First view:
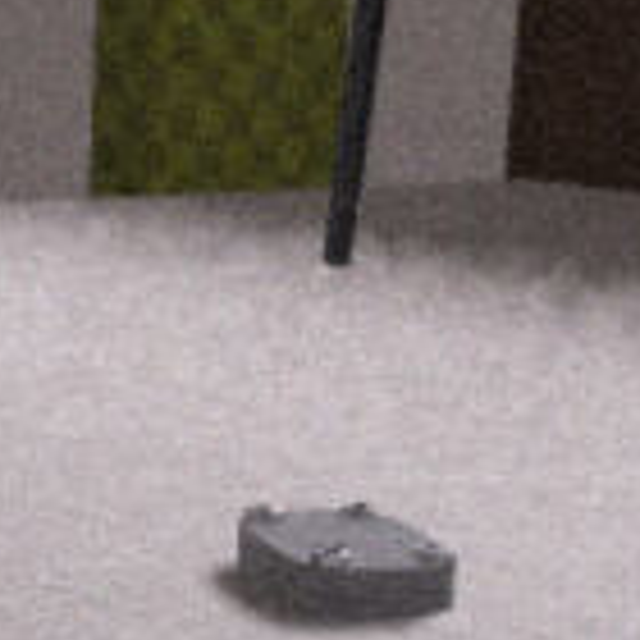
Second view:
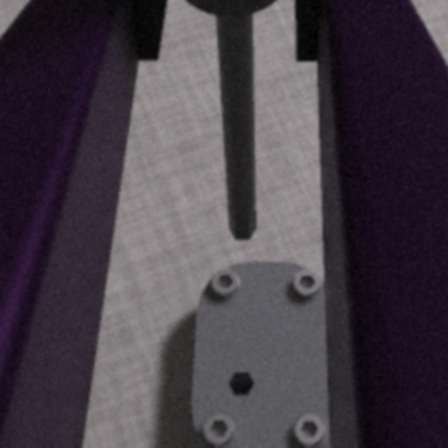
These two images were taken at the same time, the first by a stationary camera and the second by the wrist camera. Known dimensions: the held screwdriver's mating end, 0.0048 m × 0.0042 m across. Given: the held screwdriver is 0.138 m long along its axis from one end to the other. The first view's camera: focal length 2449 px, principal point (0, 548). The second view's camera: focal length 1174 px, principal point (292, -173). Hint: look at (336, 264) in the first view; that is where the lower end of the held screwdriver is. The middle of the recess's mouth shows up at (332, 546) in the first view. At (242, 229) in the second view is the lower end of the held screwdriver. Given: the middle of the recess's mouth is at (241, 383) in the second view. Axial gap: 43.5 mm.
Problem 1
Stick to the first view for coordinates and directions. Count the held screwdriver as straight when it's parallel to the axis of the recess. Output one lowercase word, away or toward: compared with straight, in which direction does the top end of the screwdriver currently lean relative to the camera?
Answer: toward
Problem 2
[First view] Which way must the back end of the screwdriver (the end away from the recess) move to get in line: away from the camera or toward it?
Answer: Away from the camera
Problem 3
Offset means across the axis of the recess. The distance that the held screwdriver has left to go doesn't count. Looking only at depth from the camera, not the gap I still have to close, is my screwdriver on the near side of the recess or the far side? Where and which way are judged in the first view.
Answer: It's on the far side.
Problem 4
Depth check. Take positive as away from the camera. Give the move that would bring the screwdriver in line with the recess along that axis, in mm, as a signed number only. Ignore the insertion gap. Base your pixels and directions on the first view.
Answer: -6.1
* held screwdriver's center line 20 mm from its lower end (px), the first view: (353, 137)
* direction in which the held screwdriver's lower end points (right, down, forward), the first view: [-0.07, 0.91, 0.40]
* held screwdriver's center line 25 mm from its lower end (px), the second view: (240, 168)
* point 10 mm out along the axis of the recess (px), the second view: (240, 358)
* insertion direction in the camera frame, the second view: [-0.02, 0.77, 0.64]
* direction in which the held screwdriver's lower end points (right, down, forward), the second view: [-0.02, 0.64, 0.76]
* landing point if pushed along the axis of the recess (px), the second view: (244, 350)
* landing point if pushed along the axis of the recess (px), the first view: (318, 537)
